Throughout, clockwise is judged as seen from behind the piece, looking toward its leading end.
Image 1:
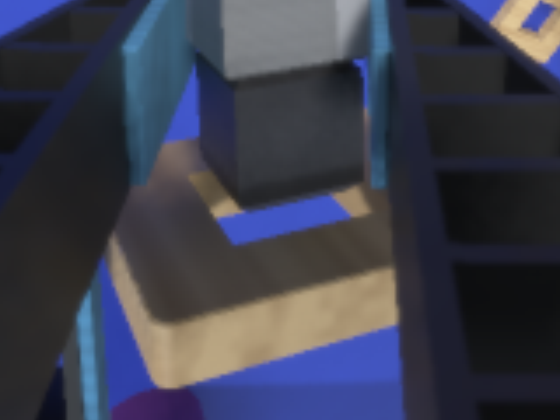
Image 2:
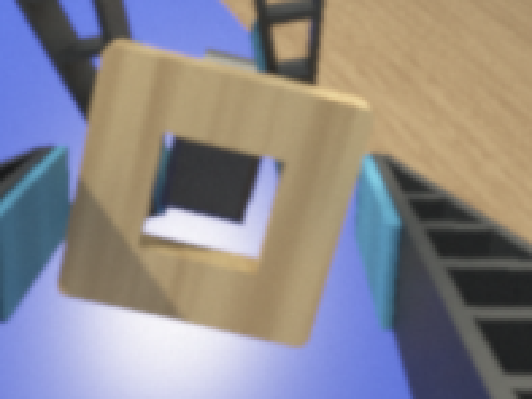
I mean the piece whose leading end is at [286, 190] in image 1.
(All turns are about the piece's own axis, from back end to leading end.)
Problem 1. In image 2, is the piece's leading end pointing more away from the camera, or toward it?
away
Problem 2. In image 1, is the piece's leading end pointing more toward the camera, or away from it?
toward
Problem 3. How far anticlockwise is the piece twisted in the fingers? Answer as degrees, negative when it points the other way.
-13
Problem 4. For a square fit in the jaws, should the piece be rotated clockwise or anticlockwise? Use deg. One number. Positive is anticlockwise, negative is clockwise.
13
